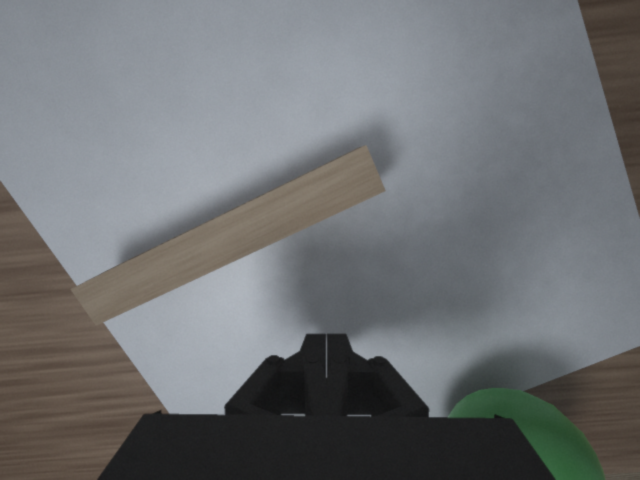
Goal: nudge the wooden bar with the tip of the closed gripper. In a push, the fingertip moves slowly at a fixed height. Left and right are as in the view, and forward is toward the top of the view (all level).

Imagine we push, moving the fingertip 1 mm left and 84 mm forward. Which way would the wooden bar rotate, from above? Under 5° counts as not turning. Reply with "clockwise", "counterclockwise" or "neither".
counterclockwise

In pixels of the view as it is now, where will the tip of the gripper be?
[324, 166]

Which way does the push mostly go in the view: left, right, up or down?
up

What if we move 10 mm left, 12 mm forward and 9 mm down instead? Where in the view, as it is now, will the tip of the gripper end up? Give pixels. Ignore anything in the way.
[305, 319]

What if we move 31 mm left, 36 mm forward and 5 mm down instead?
[258, 273]
